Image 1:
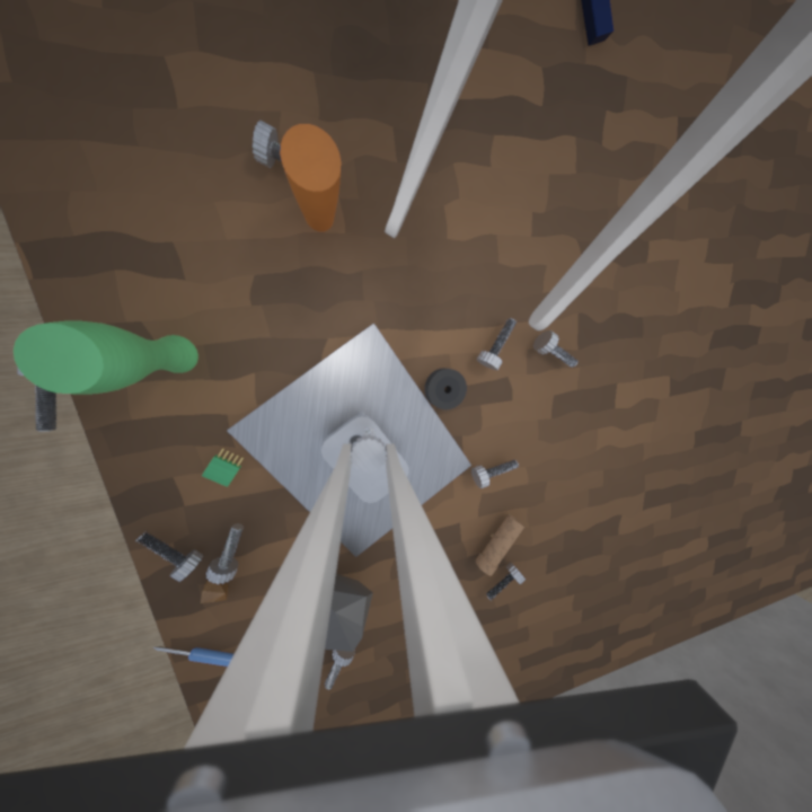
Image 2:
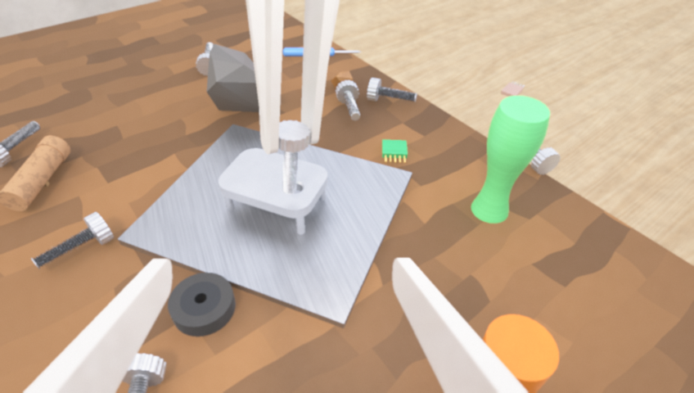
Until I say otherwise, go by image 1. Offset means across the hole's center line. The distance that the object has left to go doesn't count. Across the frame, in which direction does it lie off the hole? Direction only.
right
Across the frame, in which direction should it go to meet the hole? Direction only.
left
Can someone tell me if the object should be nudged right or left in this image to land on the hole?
It should be nudged left.
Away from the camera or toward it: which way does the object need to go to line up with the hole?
away
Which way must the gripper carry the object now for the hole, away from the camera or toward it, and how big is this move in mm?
Away from the camera, 7.1 mm.
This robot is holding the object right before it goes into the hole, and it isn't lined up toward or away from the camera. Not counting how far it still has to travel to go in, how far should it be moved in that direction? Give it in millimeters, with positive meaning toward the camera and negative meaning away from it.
-7.1 mm
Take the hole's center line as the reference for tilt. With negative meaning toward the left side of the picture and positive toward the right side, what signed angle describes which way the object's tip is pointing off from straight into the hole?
+6.5°
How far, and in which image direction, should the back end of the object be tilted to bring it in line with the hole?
6.5° to the right
